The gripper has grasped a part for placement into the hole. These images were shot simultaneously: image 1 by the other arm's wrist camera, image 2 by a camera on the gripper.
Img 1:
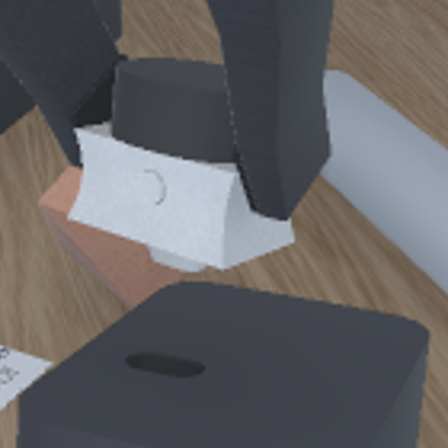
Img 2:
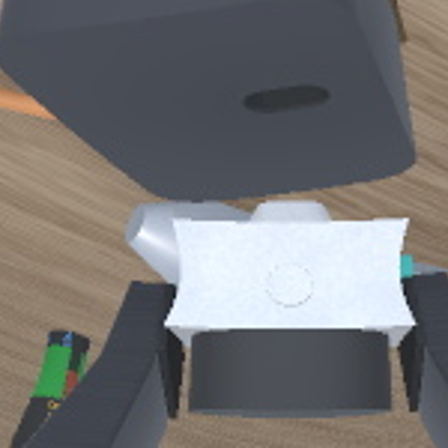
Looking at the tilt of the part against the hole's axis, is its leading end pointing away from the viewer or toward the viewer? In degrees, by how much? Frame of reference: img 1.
away, 1.7°

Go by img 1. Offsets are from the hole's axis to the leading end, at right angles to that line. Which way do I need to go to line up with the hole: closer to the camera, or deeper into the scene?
Closer to the camera.

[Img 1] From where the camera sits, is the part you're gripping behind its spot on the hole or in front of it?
Behind

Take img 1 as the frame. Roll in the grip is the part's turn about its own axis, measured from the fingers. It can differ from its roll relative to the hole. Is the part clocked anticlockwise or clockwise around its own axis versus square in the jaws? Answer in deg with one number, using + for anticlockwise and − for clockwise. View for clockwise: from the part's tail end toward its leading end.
0.0

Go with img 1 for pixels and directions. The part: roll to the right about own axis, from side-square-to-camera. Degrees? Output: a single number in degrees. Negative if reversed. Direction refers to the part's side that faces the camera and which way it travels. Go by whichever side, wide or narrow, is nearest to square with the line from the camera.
-34.0

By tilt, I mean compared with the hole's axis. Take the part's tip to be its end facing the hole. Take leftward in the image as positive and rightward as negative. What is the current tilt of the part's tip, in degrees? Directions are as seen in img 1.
2.3°

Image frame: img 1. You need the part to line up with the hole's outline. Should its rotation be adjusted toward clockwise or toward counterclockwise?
It should be adjusted toward counterclockwise.

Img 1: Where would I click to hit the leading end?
[178, 262]

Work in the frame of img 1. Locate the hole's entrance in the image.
[165, 364]

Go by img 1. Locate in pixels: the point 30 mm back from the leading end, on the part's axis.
[195, 104]

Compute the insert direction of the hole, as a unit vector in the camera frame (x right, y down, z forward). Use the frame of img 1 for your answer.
[-0.08, 0.97, 0.22]

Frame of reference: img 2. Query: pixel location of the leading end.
[290, 207]

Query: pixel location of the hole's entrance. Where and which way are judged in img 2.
[286, 99]

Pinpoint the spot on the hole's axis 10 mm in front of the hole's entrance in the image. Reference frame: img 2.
[289, 151]

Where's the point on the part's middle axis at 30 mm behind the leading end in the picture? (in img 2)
[290, 380]

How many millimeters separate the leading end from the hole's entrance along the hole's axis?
19.7 mm

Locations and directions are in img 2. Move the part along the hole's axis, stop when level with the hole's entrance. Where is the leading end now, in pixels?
[285, 103]

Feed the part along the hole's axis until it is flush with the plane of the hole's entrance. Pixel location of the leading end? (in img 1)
[171, 362]
